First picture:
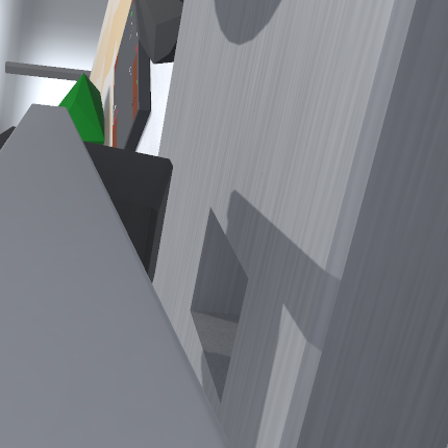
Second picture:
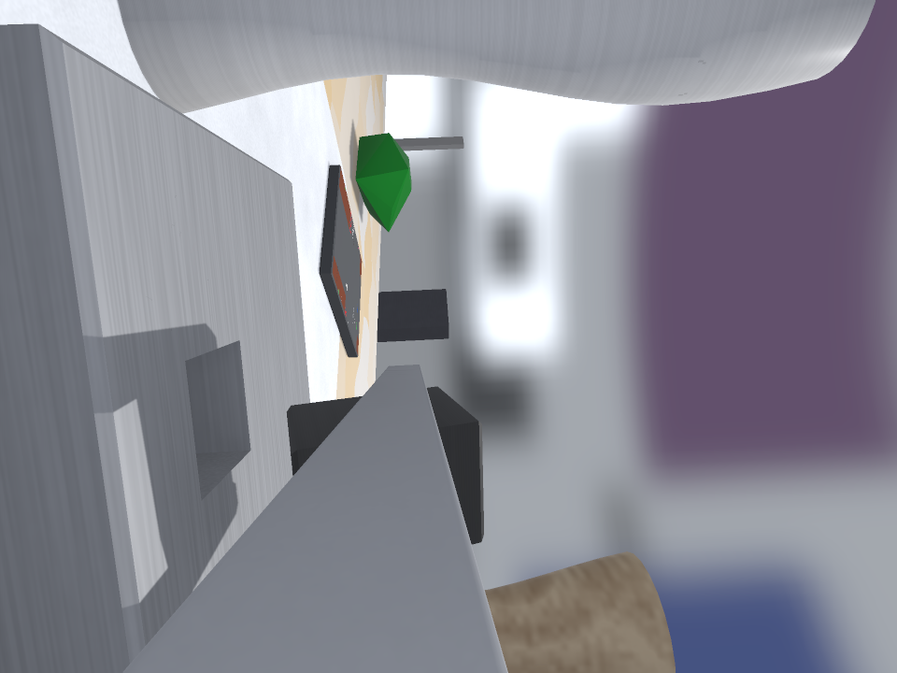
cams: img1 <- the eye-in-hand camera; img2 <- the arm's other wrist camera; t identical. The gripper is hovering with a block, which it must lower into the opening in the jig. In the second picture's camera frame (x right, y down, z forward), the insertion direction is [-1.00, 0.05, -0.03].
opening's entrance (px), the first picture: (215, 296)
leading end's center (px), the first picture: (156, 247)
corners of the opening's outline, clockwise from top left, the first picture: (210, 206), (248, 278), (220, 403), (189, 310)
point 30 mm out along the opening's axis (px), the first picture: (35, 280)
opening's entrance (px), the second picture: (222, 411)
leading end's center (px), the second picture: (294, 487)
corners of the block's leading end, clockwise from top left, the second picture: (286, 412), (291, 454), (302, 576), (296, 512)
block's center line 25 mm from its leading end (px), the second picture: (439, 461)
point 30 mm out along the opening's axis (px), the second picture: (397, 402)
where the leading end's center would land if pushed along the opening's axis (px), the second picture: (215, 491)
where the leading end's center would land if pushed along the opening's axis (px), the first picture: (239, 255)
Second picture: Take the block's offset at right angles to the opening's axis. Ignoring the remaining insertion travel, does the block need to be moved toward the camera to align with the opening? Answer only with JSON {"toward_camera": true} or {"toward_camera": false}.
{"toward_camera": false}
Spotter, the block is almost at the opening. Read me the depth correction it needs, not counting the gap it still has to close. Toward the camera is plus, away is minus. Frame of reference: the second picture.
-1.9 mm
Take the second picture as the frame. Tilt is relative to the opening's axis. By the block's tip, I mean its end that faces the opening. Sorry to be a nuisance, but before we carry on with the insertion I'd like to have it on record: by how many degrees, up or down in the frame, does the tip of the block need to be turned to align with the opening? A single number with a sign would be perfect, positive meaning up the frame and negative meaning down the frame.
+6°
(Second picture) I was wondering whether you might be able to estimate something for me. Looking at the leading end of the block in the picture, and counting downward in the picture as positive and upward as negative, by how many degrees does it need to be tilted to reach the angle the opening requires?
-6°
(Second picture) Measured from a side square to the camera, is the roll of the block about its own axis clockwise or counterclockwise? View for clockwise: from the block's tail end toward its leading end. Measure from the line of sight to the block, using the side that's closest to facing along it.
counterclockwise
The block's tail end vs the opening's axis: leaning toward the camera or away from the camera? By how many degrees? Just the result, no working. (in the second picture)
away, 16°
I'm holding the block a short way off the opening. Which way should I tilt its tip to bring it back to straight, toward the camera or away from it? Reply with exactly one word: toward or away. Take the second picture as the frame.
away
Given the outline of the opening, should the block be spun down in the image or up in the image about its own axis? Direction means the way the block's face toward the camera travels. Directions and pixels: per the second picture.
up
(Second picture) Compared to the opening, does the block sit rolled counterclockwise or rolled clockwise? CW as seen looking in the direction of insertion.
counterclockwise
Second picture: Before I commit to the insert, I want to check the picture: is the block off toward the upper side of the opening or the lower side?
It's off toward the lower side in the picture.
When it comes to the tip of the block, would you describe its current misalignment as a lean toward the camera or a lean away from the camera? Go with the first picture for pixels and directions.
Toward
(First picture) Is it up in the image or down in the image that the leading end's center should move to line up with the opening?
down
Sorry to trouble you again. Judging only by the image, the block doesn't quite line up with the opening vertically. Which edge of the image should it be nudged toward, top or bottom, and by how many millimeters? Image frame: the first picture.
Bottom, 6.5 mm
